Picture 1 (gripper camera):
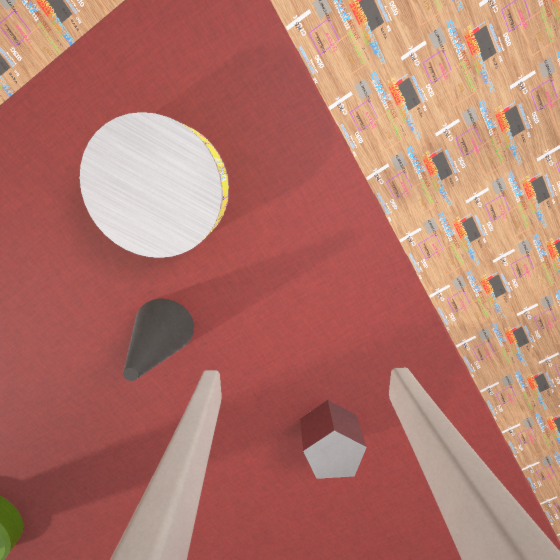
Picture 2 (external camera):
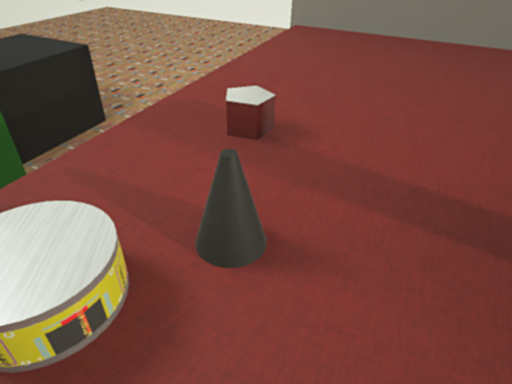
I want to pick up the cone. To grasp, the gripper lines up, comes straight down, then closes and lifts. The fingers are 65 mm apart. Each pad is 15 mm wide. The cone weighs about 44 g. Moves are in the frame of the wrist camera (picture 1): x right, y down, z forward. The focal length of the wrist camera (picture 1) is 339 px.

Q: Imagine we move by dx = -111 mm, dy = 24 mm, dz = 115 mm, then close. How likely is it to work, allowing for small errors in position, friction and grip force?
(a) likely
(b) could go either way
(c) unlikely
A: c

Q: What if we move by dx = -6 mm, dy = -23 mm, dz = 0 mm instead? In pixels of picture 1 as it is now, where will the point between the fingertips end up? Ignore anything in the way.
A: [289, 324]

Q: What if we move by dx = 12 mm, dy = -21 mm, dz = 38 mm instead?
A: [323, 317]
